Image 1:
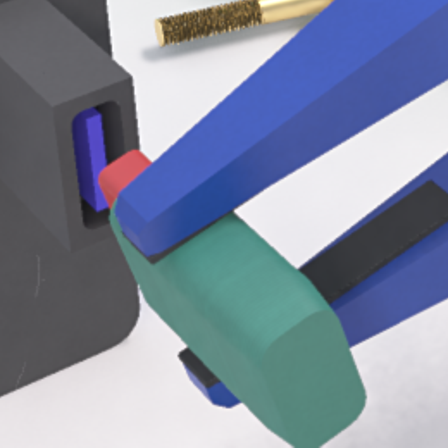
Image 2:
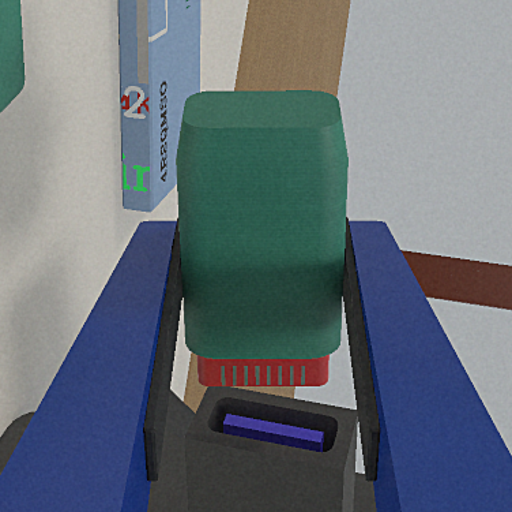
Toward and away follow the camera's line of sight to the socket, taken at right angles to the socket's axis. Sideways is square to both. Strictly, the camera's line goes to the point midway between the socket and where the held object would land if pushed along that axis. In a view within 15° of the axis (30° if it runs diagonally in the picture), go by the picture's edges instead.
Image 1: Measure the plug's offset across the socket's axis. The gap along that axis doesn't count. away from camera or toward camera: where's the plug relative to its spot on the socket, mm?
away from camera, 1 mm
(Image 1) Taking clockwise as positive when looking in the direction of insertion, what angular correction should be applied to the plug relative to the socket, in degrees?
14.8°
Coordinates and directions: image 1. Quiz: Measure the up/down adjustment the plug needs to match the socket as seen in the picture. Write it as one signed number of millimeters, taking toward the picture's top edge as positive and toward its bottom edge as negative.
+1 mm
